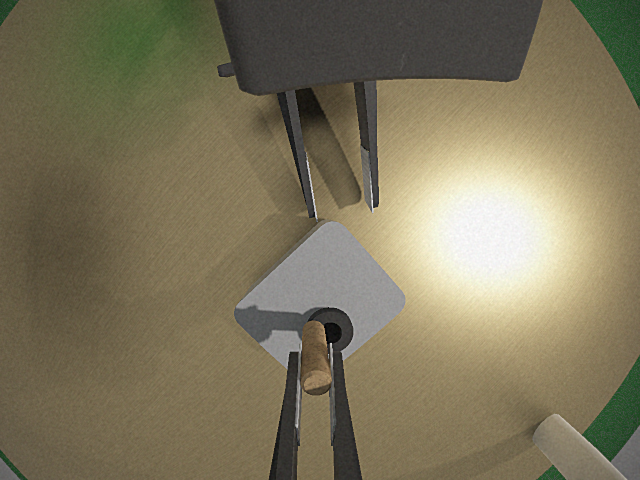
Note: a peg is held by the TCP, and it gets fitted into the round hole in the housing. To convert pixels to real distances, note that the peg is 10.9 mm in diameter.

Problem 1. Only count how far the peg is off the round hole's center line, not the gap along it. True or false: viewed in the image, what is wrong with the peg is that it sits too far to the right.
False
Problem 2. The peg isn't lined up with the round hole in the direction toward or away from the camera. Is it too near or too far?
Too near
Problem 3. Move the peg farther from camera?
Yes
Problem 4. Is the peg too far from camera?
No
